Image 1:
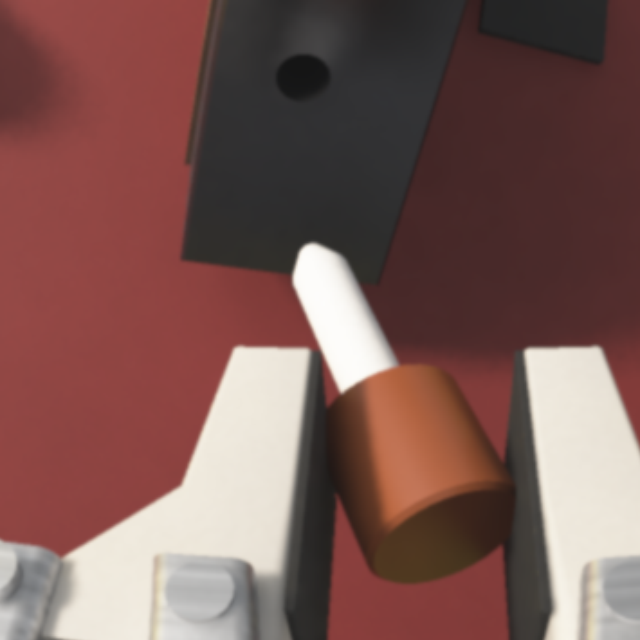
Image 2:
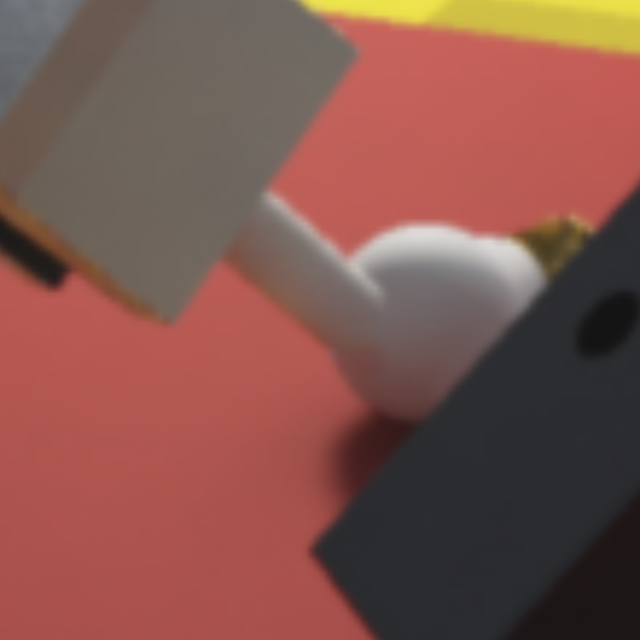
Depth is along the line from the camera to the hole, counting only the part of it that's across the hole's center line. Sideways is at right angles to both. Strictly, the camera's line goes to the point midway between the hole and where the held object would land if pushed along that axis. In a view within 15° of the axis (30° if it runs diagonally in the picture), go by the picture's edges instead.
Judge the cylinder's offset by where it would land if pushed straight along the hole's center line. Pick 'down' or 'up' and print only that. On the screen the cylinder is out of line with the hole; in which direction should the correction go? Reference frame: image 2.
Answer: up

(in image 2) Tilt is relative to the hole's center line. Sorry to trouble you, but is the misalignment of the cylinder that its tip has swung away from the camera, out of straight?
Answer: Yes
